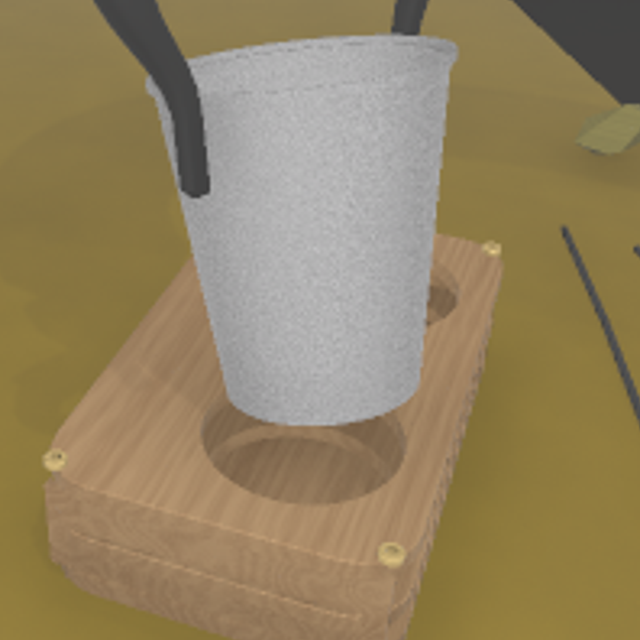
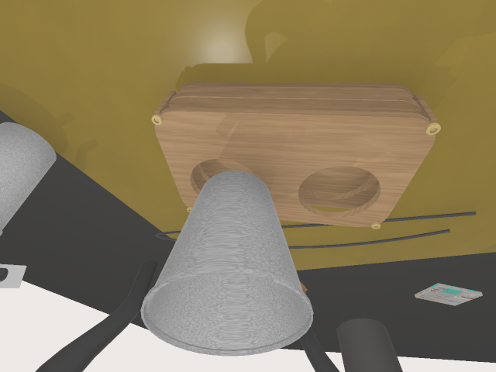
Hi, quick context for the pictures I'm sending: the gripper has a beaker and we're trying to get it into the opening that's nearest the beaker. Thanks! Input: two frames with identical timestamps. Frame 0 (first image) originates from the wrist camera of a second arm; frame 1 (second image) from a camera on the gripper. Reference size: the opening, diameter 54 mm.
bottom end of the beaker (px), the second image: [235, 200]
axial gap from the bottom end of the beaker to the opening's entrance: 11.1 mm
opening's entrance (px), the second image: [225, 186]
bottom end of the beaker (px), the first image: [322, 381]
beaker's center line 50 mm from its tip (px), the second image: [232, 258]

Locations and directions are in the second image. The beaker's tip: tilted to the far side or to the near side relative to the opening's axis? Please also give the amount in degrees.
far side, 13 deg
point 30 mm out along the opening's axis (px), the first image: [310, 340]
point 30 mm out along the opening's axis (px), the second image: [216, 219]
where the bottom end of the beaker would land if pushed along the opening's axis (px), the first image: [318, 414]

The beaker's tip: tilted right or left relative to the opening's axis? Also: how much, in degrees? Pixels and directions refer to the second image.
left, 6 deg

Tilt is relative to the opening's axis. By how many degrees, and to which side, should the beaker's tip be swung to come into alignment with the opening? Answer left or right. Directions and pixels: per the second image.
6 degrees, right
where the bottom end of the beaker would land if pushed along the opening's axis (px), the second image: [238, 189]
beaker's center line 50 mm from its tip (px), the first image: [308, 198]
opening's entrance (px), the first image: [302, 433]

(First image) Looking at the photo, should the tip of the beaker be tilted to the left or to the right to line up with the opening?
To the left.
